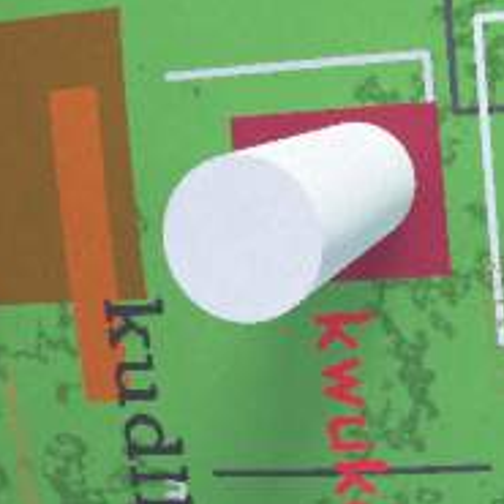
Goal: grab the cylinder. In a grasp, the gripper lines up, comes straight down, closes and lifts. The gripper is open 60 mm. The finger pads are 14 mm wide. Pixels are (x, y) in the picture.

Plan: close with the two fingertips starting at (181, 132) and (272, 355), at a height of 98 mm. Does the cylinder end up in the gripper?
Yes.
